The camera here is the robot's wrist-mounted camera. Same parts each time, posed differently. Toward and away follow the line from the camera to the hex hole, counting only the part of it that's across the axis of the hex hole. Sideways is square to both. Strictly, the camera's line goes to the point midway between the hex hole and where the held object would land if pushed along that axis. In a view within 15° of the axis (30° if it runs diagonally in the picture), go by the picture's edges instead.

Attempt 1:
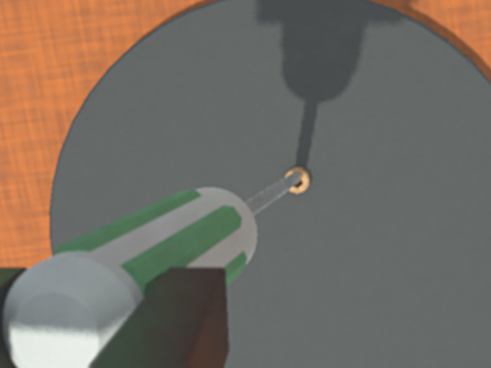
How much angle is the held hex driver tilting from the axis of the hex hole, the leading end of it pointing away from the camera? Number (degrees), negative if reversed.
3
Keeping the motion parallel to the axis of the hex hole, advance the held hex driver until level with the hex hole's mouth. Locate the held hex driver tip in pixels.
[296, 175]

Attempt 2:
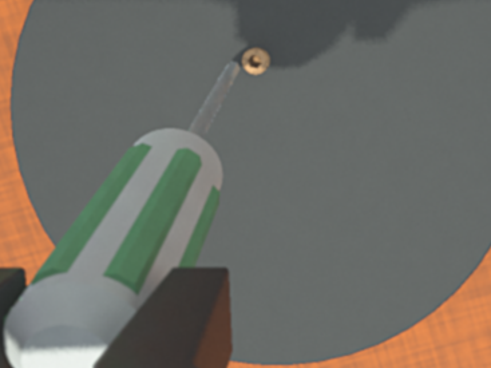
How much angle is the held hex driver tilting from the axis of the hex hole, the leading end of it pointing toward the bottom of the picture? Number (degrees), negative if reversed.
-11
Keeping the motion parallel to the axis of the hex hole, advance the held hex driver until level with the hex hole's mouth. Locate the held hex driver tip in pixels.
[234, 66]
